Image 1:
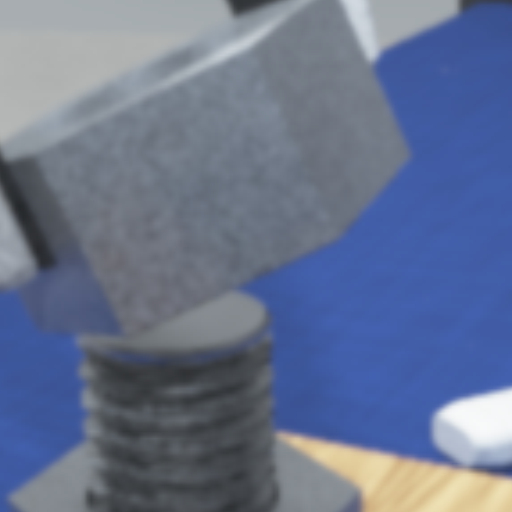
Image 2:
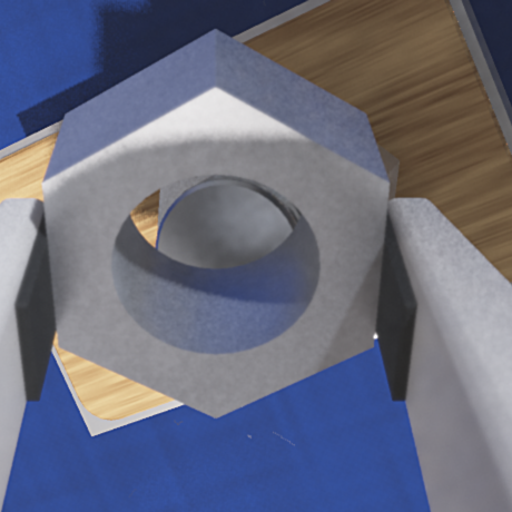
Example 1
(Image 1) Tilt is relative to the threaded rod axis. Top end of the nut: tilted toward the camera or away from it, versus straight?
Away

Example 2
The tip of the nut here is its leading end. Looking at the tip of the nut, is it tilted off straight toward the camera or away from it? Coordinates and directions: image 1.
Toward

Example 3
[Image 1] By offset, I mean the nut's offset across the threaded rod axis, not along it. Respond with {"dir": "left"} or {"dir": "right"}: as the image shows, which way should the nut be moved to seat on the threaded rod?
{"dir": "left"}

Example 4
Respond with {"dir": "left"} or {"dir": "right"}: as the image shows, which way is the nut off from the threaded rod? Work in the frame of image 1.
{"dir": "right"}

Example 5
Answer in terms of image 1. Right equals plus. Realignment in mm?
-6 mm

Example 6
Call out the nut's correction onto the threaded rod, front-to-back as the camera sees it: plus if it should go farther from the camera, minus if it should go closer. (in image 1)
+11 mm

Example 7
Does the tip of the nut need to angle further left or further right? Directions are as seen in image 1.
Further left

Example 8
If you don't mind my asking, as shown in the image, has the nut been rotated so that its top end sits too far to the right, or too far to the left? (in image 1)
Its top end sits 23° too far to the left.
